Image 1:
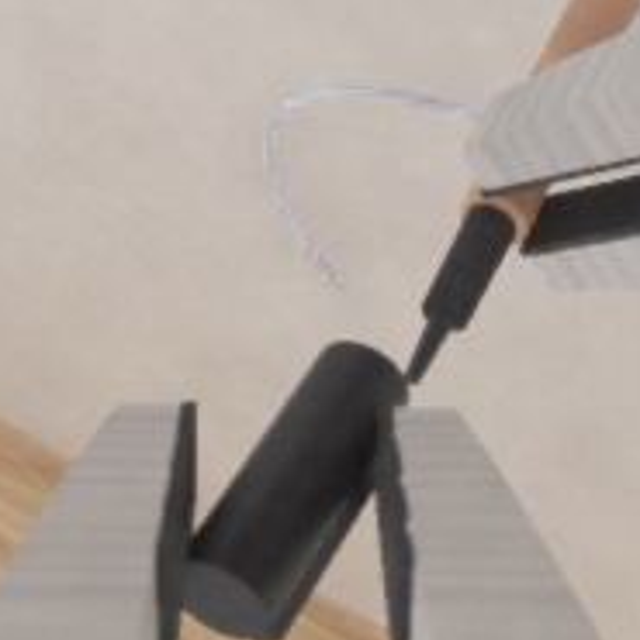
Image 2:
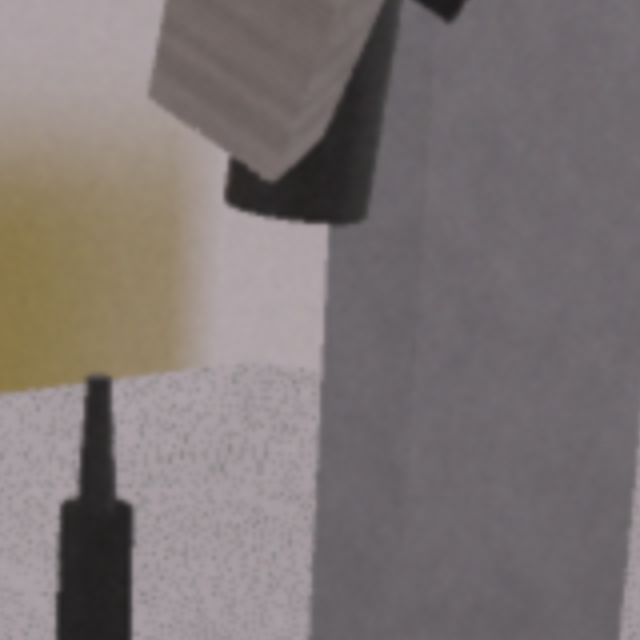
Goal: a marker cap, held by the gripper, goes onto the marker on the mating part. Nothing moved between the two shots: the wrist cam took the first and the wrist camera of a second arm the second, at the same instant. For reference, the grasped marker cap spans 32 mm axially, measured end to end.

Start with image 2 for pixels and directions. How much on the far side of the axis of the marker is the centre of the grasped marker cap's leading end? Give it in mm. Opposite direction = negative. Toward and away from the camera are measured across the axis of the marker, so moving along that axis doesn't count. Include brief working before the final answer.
Image 2: leading end at (294, 211), marker at (99, 377)
Image 1: leading end at (364, 378), marker at (411, 379)
Let g be the gap along the axis, d the offset away from image 2's camera, and s the offset to the right in image 2
s ≈ 14.8 mm
In image 2 it looks 12.4 mm out along the axis: 0.97 g + 0.22 d - 0.01 s = 12.4
In image 1 it looks -4.5 mm across the axis (right is positive): -0.67 d - 0.74 s = -4.5
Solving: g = 15.1 mm, d = -9.6 mm
Final answer: -9.6

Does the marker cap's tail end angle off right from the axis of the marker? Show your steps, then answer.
Leading end at (294, 211)
10 mm back along its center line: (315, 72)
If it were straight, that would be at (302, 71)
The difference has a component of 13.2 px right
At about 13.81 px/mm, that's 13.2 / 13.81 = 1.0 mm
Its tail end leans asin(1.0 / 10) = 6° that way, so its leading end points left
Final answer: Yes
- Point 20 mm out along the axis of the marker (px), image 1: (345, 507)
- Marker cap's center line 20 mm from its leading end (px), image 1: (277, 510)
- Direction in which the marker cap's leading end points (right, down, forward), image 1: [0.44, -0.67, 0.60]
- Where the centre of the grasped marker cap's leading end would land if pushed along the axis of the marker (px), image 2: (283, 410)
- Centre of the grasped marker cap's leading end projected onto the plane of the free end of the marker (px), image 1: (417, 279)
